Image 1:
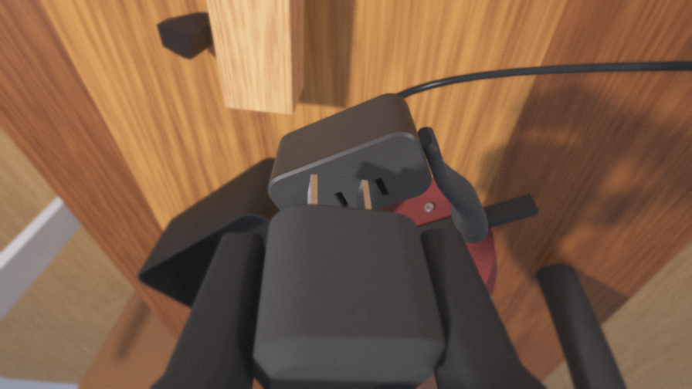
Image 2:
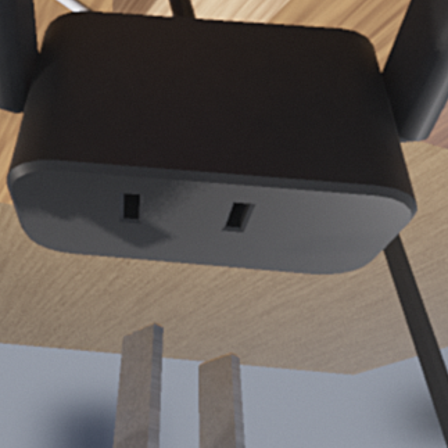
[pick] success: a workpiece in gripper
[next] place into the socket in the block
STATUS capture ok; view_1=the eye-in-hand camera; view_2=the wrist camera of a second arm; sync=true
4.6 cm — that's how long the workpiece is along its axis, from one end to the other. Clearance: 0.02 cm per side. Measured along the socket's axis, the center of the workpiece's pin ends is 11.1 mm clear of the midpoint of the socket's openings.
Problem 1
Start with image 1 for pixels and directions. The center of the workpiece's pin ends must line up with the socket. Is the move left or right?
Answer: right

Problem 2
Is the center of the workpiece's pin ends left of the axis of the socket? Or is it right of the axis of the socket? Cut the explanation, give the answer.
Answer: left

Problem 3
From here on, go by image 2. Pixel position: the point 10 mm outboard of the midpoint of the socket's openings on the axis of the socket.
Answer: (182, 297)

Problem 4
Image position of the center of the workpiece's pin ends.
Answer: (181, 344)

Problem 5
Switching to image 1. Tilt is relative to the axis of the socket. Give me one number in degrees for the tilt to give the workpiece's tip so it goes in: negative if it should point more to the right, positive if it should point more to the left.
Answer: -2°

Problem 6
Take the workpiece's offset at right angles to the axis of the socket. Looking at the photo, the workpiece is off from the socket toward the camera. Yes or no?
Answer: Yes

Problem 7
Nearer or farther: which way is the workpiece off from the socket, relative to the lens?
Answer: Nearer

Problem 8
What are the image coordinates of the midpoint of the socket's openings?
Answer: (361, 194)

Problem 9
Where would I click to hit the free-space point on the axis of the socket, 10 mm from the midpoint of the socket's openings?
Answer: (363, 217)

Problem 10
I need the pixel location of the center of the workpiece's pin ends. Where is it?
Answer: (337, 185)

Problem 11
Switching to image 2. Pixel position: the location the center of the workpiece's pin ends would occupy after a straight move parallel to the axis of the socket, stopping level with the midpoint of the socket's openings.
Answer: (183, 261)

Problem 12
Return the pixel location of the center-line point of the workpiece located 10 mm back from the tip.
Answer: (181, 432)

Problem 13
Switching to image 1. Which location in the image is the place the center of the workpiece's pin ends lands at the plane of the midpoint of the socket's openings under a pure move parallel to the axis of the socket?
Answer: (337, 160)

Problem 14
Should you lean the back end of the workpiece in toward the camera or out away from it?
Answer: toward

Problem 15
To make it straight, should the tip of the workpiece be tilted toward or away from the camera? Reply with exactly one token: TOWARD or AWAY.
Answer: AWAY

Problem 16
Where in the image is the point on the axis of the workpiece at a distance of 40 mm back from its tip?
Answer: (346, 348)

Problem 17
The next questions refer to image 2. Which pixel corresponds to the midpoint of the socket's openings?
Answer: (184, 213)

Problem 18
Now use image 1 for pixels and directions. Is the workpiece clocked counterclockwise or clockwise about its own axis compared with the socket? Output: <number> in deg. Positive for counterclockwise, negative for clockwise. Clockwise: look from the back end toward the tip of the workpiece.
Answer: -35

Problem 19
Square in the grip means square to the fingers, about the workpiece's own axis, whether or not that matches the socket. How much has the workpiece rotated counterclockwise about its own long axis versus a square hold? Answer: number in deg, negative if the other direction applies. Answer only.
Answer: -12
